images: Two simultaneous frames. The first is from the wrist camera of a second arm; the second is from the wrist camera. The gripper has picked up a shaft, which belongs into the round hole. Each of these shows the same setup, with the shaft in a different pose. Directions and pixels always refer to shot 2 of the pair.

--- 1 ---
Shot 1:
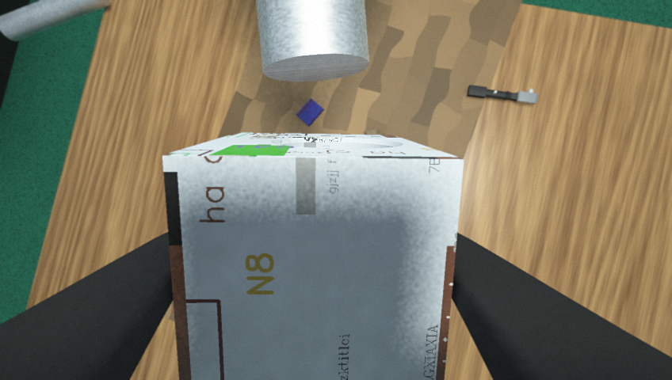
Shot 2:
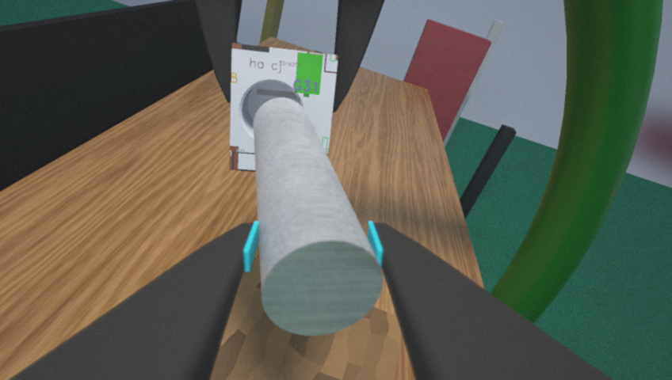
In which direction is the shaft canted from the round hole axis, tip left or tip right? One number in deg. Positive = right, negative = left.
-5
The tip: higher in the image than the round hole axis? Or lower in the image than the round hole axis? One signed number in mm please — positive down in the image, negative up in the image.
+4
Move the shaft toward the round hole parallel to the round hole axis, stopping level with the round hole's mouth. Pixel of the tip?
(282, 119)
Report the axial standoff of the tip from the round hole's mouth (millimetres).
18 mm

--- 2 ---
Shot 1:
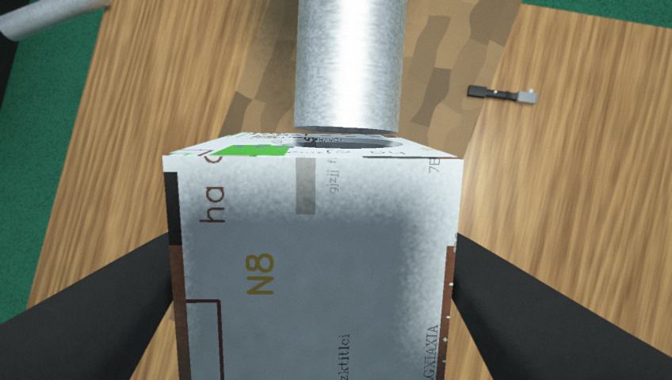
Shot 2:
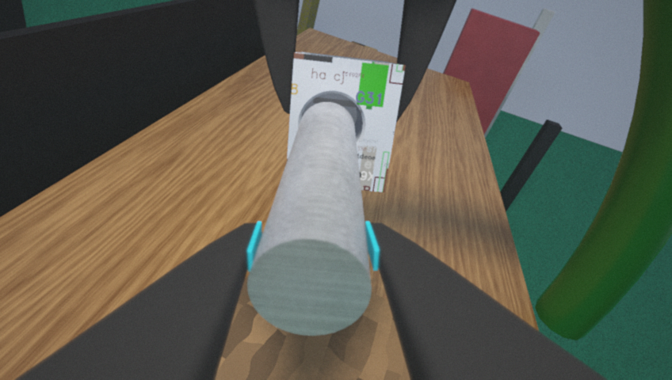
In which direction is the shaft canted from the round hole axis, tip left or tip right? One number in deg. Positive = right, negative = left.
+3
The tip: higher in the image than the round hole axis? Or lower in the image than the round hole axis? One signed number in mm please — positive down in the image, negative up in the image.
+1
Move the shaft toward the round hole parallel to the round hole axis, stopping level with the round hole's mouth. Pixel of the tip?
(327, 128)
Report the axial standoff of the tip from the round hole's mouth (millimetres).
3 mm

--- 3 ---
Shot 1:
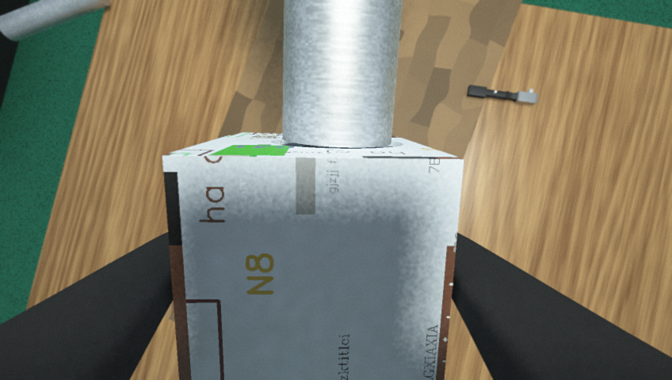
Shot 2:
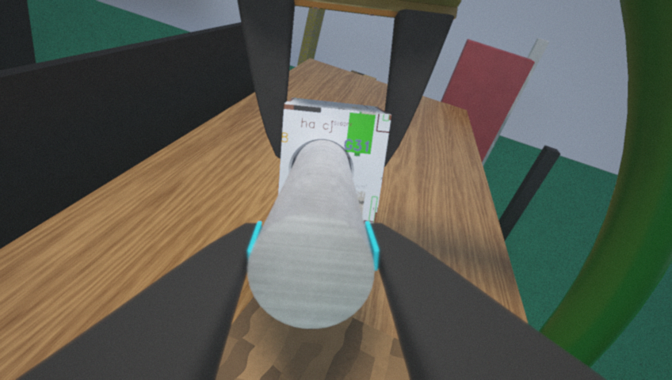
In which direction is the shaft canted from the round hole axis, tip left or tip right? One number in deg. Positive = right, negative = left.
+1
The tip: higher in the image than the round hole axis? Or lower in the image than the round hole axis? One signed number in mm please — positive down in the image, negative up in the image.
-3
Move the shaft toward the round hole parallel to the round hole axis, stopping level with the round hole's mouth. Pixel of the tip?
(322, 166)
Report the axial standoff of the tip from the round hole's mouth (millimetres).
1 mm
